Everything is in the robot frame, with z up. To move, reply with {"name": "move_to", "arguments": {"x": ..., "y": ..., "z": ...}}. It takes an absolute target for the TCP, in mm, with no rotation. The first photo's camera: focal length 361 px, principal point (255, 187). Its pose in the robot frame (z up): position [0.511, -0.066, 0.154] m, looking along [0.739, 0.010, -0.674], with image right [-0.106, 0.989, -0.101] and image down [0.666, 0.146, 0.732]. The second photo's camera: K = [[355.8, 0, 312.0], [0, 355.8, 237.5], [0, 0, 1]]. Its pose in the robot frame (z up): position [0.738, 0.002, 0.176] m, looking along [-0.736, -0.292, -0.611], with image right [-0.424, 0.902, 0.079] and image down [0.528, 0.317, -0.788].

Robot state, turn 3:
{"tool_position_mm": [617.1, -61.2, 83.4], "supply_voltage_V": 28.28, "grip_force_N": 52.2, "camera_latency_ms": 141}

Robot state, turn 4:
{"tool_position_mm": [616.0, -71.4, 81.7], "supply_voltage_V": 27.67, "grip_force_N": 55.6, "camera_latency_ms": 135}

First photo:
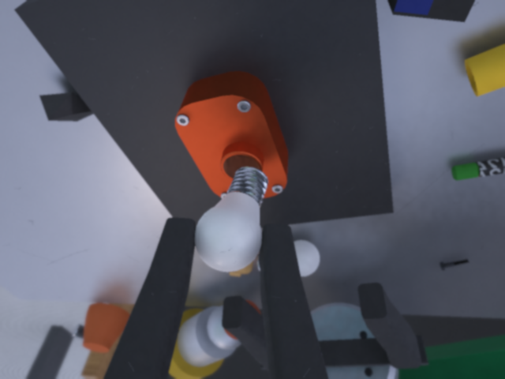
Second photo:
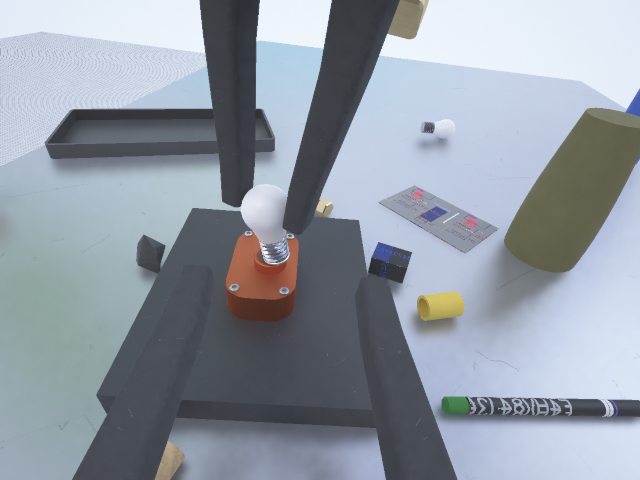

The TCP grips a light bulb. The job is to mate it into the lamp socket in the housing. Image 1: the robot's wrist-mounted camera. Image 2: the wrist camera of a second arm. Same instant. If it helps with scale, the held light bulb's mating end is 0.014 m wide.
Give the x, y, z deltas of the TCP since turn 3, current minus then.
[-1.1, -10.2, -1.7]
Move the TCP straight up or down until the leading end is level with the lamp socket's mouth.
{"name": "move_to", "arguments": {"x": 616.0, "y": -71.4, "z": 79.1}}
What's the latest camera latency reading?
135 ms
